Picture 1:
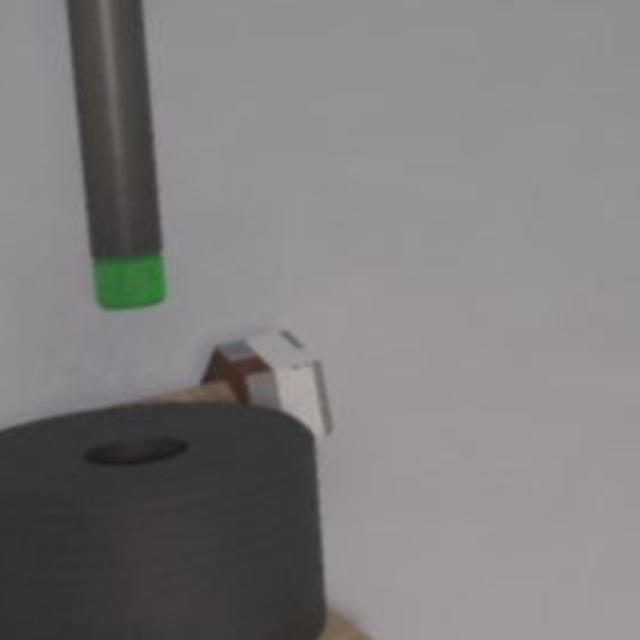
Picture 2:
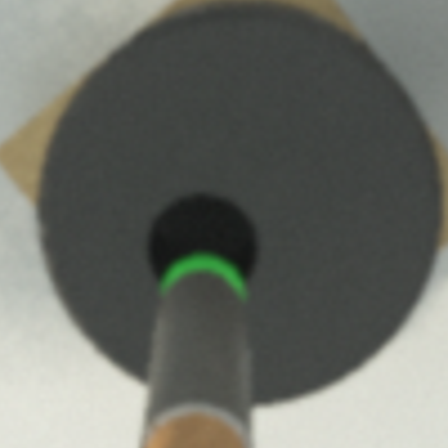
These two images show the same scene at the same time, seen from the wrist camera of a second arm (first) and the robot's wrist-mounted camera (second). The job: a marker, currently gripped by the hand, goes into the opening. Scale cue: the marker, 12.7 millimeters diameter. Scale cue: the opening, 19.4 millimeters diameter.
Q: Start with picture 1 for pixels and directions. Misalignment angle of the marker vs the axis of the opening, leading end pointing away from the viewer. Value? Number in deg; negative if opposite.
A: -1.1
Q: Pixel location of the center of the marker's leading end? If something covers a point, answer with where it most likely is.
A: (131, 305)
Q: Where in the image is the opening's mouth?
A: (135, 451)
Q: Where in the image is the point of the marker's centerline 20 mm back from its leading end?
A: (120, 188)
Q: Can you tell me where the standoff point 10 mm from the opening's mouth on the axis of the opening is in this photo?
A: (130, 397)
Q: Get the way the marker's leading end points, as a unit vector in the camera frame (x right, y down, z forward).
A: [0.11, 0.95, 0.31]
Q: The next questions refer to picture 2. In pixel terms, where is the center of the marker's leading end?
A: (202, 296)
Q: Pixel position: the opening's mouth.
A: (202, 249)
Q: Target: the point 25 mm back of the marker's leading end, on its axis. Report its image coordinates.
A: (200, 341)
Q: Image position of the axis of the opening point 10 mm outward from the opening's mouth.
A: (200, 262)
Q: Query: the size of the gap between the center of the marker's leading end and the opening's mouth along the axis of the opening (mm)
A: 26.2 mm
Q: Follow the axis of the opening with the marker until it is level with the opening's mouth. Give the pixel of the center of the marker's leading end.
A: (207, 258)
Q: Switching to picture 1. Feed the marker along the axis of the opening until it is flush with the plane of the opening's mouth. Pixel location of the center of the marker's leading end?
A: (146, 450)
